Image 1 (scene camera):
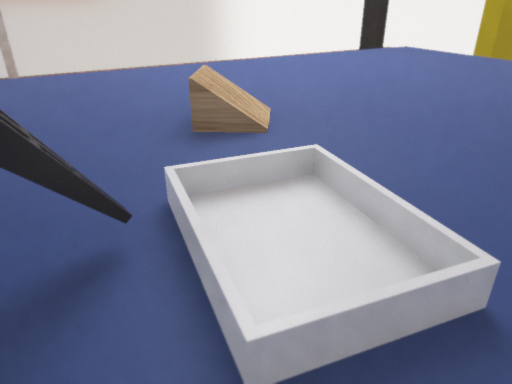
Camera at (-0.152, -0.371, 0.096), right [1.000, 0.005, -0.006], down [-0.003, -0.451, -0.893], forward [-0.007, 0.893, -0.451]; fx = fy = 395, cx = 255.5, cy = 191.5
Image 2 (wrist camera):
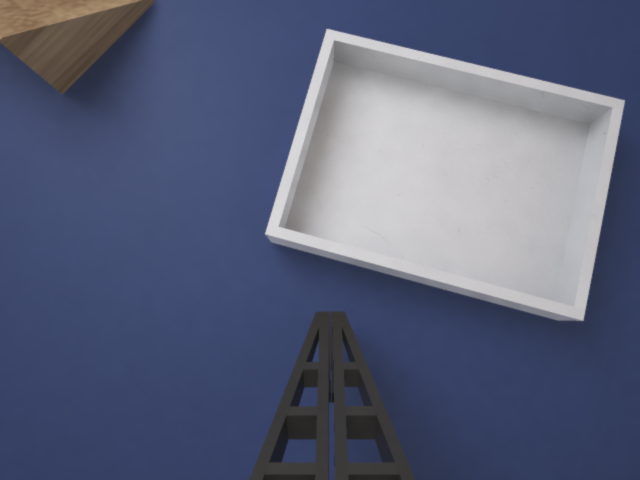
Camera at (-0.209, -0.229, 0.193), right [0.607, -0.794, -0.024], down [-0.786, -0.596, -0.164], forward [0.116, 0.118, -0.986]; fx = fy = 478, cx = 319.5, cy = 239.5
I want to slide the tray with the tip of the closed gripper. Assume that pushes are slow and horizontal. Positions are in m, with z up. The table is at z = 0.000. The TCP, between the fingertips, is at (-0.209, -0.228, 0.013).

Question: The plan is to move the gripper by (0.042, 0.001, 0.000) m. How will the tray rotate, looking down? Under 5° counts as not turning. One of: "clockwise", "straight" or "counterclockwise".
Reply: straight
